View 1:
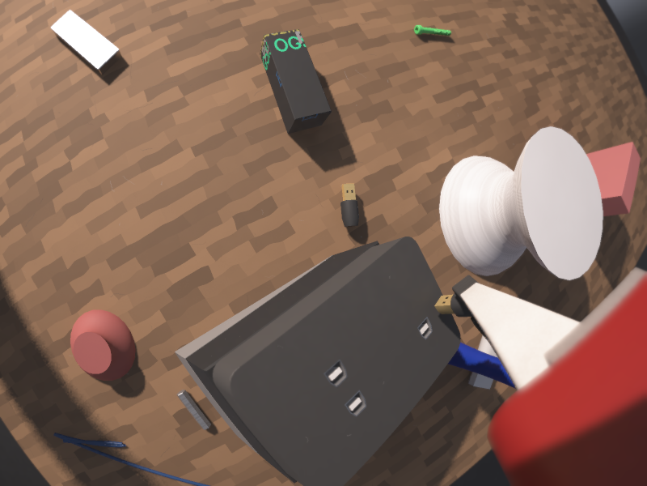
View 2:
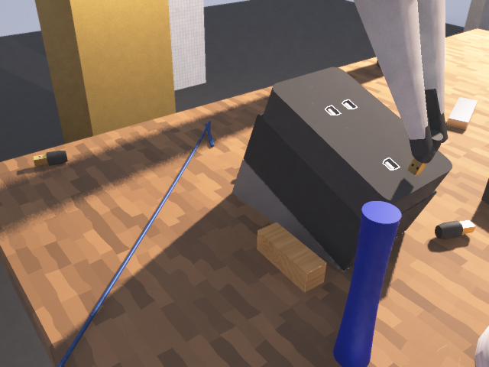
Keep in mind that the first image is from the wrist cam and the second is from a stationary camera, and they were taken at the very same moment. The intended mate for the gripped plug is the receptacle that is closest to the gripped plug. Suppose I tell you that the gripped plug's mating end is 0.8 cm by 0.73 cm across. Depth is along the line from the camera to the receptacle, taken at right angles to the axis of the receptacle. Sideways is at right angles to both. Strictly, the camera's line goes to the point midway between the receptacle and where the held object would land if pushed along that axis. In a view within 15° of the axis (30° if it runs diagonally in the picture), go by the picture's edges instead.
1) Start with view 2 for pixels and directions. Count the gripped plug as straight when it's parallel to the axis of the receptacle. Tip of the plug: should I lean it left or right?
Left.
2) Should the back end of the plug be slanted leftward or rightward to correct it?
It should be slanted rightward.
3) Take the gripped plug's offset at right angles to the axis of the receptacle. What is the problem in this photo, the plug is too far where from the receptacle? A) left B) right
B
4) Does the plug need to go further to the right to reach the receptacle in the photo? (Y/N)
N
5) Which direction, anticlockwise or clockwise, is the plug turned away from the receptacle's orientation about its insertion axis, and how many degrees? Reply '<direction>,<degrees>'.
anticlockwise,9
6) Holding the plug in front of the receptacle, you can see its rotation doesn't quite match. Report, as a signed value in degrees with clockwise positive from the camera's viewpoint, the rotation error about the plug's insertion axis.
-9 degrees
